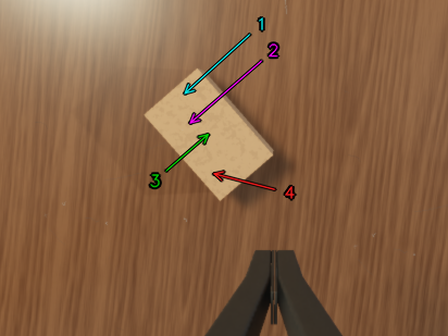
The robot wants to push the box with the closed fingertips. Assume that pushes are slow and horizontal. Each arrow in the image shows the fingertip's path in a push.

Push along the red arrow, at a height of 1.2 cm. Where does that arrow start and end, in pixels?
From (274, 189) to (214, 173)

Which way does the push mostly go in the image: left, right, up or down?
left

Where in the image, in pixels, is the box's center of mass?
(211, 133)

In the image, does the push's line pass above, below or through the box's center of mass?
Below it

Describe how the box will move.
It slides, and turns clockwise by about 25° (seen from above).
